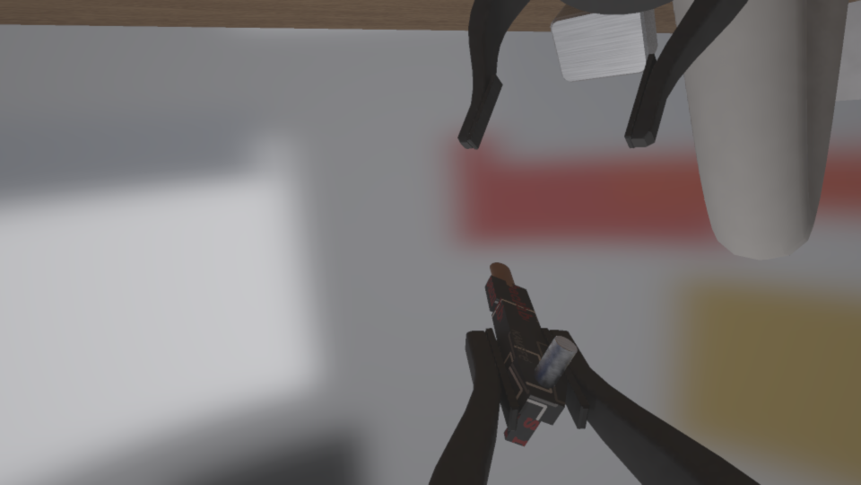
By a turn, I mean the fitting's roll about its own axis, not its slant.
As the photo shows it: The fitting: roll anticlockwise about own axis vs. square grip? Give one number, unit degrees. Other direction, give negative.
-21
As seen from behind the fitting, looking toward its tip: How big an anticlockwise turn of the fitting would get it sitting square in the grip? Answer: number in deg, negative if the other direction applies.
21
